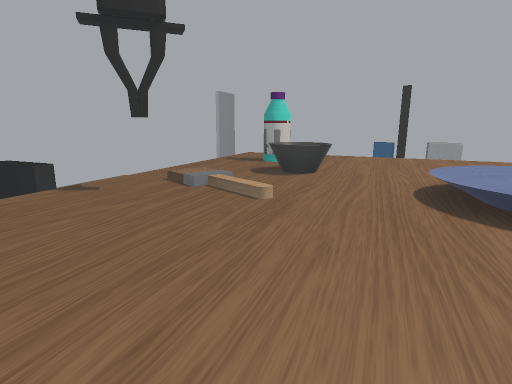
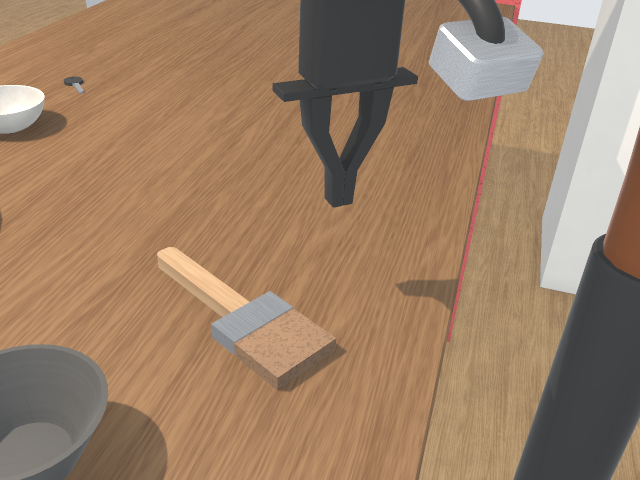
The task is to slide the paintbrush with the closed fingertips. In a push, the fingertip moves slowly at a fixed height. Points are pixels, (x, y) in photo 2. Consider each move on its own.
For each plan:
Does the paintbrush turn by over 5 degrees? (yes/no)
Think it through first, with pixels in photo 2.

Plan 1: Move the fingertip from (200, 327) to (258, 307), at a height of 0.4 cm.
Center of mass: (245, 316)
Looking along the push, its line passes 0.7 cm left of the center of mass.
Pushing on the left turns it clockwise.
Answer: yes

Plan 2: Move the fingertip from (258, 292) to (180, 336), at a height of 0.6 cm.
Center of mass: (245, 316)
Looking along the push, its line passes 1.5 cm right of the center of mass.
Pushing on the right turns it counterclockwise.
Answer: yes

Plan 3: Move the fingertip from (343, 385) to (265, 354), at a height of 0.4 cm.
Center of mass: (245, 316)
Looking along the push, its line passes 2.6 cm left of the center of mass.
Pushing on the left turns it clockwise.
Answer: yes

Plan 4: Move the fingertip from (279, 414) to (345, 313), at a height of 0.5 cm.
Center of mass: (245, 316)
Looking along the push, its line passes 6.5 cm right of the center of mass.
Pushing on the right turns it counterclockwise.
Answer: yes

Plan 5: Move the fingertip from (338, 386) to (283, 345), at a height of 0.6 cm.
Center of mass: (245, 316)
The line of the push goes through the center of mass.
That leaves almost no lever to turn it.
Answer: no

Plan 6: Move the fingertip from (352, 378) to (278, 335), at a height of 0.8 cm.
Center of mass: (245, 316)
Looking along the push, its line passes 0.1 cm left of the center of mass.
That leaves almost no lever to turn it.
Answer: no
